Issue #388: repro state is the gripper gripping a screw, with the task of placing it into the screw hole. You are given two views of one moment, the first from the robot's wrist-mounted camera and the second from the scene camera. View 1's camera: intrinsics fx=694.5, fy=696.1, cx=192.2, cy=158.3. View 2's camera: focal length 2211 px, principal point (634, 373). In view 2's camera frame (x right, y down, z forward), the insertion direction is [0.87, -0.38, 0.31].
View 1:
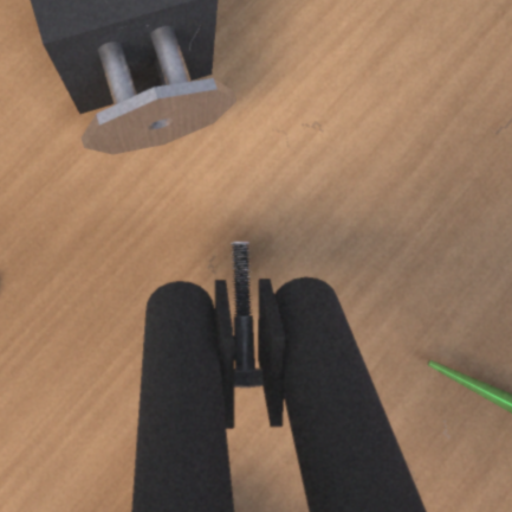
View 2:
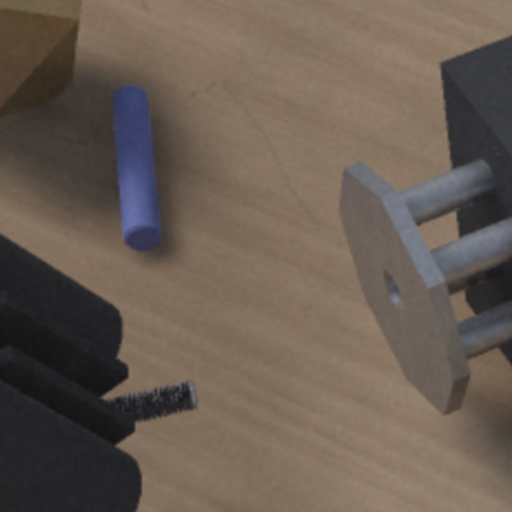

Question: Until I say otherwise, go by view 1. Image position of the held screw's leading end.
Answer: (240, 242)
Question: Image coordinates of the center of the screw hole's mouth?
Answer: (160, 124)
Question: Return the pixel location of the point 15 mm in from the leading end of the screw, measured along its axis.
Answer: (243, 320)
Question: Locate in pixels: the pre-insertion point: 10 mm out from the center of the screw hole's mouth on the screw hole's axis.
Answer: (174, 167)
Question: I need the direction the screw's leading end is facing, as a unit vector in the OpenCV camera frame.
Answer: [-0.03, -0.98, 0.18]
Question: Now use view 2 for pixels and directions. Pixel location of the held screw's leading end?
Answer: (195, 394)
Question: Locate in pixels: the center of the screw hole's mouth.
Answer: (393, 290)
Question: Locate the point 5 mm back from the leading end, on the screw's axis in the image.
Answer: (153, 403)
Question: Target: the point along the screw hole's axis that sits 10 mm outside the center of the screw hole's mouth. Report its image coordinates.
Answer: (321, 319)
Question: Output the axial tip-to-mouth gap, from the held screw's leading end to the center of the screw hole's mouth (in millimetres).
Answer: 29
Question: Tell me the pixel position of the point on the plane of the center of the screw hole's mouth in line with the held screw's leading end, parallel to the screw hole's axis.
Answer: (415, 302)
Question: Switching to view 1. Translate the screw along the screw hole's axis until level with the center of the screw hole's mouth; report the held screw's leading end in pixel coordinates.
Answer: (194, 106)
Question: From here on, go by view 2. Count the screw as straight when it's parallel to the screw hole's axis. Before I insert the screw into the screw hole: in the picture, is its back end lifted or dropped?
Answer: Lifted
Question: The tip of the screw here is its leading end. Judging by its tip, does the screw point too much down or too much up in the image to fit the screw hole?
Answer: down
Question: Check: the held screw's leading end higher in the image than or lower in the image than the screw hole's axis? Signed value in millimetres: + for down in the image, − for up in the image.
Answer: 3
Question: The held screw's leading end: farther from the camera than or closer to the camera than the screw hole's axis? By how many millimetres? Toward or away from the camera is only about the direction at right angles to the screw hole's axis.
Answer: 9 mm closer
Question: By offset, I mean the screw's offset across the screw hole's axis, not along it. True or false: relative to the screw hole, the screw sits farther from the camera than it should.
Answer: False
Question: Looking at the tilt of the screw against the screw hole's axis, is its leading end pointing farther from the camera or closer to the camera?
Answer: closer
